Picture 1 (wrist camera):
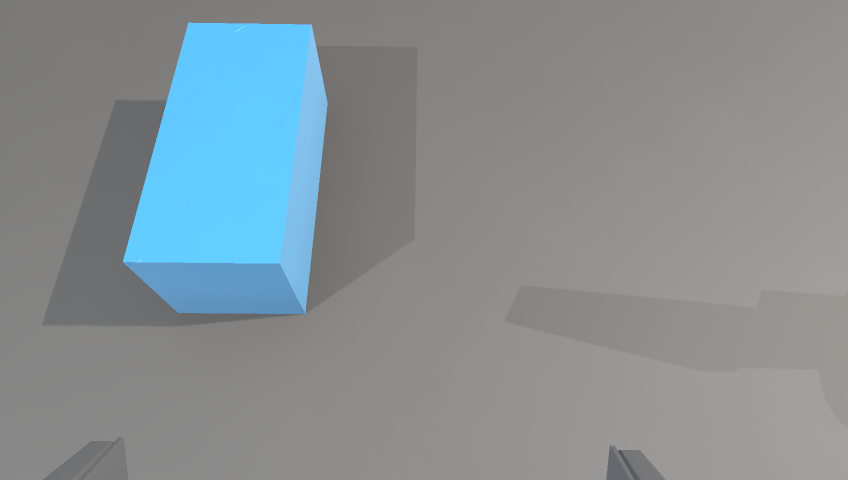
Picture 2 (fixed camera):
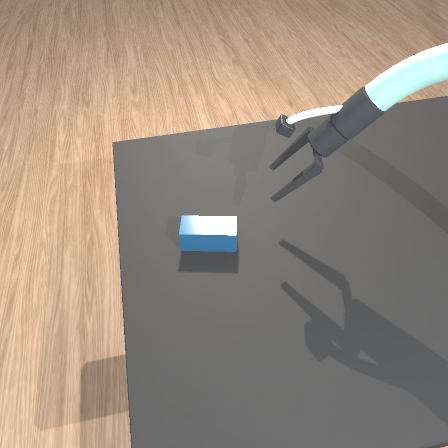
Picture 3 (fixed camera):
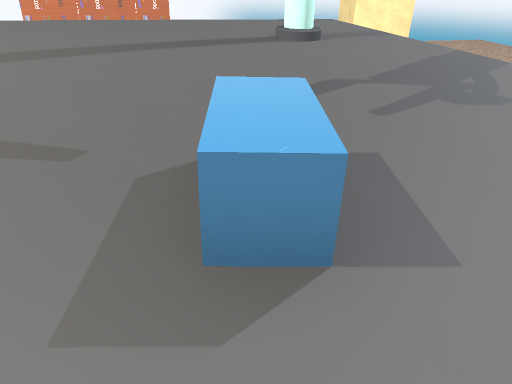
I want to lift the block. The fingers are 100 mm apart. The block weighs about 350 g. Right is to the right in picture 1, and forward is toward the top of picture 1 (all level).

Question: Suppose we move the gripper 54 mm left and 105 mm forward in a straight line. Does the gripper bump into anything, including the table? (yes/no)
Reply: no
